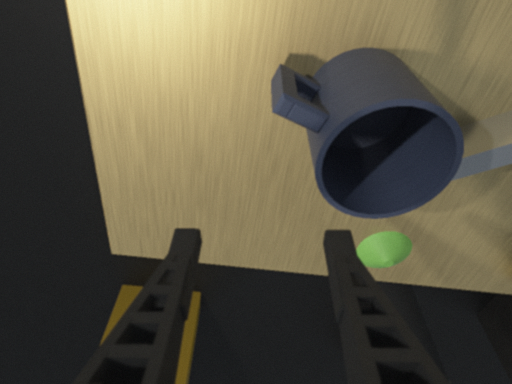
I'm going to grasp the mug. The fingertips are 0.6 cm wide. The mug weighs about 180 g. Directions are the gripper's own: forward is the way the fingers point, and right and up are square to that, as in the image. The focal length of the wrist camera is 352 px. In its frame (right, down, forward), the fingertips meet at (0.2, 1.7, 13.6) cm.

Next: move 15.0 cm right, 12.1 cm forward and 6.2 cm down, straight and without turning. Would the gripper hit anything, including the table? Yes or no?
Yes

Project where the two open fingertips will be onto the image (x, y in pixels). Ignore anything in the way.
(429, 179) and (492, 180)

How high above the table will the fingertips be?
1.6 cm

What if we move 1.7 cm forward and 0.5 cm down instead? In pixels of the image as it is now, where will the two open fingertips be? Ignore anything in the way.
(208, 214) and (316, 215)

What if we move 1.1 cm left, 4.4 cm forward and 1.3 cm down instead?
(195, 191) and (287, 192)
